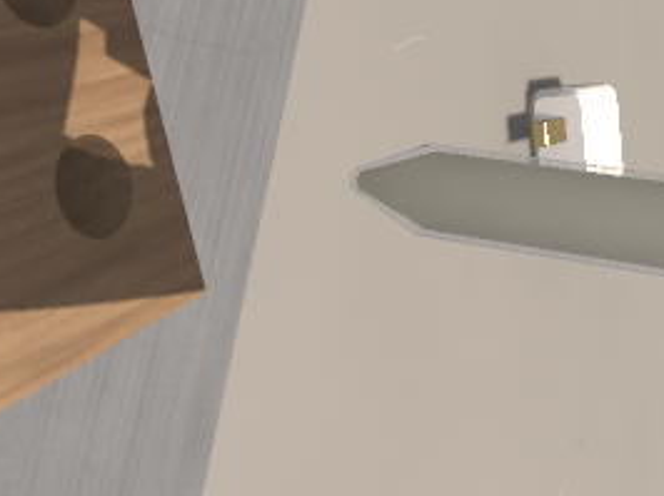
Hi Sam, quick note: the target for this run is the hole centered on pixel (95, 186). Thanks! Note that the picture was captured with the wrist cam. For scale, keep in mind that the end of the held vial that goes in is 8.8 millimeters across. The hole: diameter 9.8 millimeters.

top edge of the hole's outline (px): (89, 134)
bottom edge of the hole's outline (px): (101, 238)
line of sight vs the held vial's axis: 56 degrees
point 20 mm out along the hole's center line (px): (278, 175)
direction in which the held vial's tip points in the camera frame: [-0.92, -0.16, 0.36]
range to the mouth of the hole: 11.6 cm
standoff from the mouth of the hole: 22 mm
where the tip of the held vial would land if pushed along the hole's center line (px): (168, 190)
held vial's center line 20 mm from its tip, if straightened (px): (550, 167)
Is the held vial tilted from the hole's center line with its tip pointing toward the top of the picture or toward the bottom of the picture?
up
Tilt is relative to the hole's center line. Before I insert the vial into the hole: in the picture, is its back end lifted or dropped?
Dropped
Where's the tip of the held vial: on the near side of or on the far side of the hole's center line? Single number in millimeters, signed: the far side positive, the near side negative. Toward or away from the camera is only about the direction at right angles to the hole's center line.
10
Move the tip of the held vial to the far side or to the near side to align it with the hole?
near side
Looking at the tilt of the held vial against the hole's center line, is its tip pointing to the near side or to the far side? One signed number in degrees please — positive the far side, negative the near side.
4
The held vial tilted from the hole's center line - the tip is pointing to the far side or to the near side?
far side
